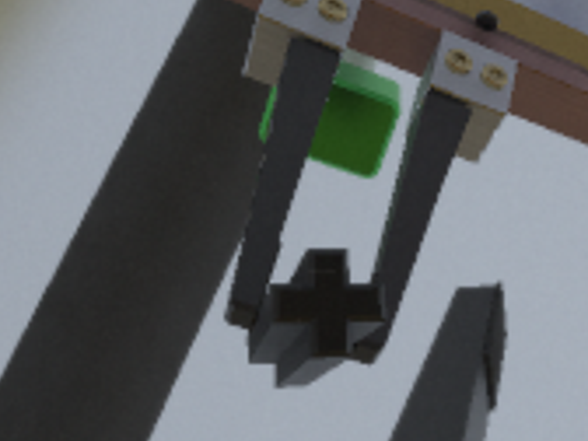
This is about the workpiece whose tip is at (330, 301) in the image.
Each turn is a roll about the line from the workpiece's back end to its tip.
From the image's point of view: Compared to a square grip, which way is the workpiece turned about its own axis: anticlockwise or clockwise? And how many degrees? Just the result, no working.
19° anticlockwise
